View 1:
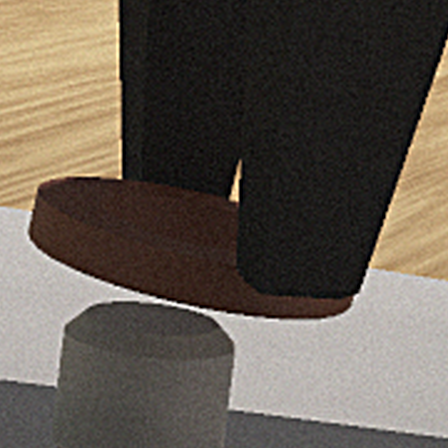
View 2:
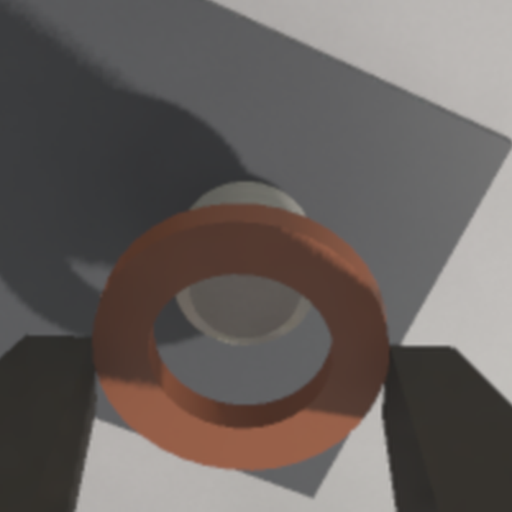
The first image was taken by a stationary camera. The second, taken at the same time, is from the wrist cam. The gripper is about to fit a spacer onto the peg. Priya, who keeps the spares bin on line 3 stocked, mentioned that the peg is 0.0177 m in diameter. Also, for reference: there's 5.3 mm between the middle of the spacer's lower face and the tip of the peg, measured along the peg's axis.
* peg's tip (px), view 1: (152,318)
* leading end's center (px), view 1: (190,268)
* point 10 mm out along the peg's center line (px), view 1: (164,222)
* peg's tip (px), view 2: (245,287)
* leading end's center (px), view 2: (242,332)
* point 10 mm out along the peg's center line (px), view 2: (244,324)
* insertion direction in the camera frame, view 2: [-0.02, -0.45, 0.89]
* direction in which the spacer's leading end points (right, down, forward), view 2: [0.02, -0.54, 0.84]
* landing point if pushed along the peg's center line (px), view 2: (243,312)
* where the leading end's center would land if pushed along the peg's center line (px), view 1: (184,319)

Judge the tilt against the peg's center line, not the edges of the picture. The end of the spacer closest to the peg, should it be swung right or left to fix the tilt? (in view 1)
It should be swung right.

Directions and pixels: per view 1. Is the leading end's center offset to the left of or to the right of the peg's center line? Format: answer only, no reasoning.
right

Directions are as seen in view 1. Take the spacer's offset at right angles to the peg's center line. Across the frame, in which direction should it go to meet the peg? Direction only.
left

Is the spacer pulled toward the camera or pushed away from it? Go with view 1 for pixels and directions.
pushed

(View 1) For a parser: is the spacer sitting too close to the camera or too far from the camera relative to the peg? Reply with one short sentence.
It is too far from the camera.

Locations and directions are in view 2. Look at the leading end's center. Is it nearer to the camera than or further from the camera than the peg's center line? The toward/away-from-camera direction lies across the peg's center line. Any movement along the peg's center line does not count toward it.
further
